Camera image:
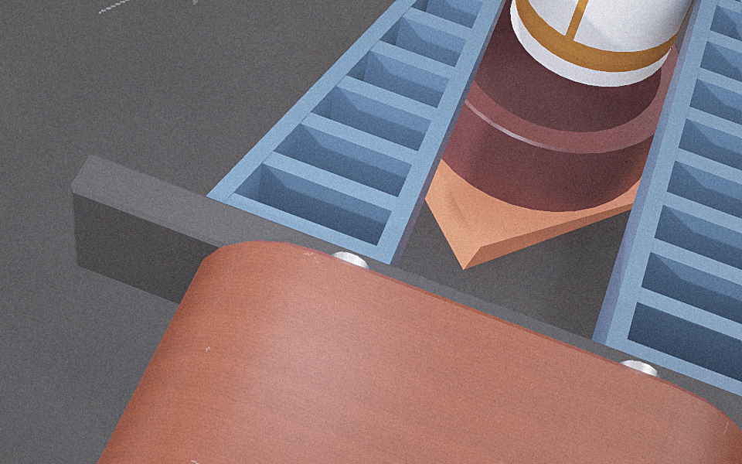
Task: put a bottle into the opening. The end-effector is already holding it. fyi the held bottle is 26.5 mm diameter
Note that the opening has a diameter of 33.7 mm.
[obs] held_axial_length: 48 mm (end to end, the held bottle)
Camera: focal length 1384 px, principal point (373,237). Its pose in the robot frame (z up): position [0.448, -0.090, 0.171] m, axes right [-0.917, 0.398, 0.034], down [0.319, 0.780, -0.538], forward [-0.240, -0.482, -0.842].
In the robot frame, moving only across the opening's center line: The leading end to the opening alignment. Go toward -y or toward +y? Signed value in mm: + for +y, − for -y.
1
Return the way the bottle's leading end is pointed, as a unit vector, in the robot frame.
[0.12, 0.00, -0.99]
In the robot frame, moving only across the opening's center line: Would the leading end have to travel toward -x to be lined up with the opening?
no
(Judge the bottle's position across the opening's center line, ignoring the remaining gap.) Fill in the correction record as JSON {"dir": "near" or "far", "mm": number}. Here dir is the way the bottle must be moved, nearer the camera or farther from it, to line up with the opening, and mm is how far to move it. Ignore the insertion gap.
{"dir": "near", "mm": 4}
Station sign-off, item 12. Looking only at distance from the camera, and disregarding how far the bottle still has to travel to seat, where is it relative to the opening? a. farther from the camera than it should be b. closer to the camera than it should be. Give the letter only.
a
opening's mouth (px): (560,51)
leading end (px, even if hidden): (587,33)
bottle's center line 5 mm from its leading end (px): (595,11)
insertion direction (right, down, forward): [-0.15, 0.57, 0.81]
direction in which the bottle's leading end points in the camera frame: [-0.15, 0.57, 0.81]
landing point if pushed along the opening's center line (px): (583,43)
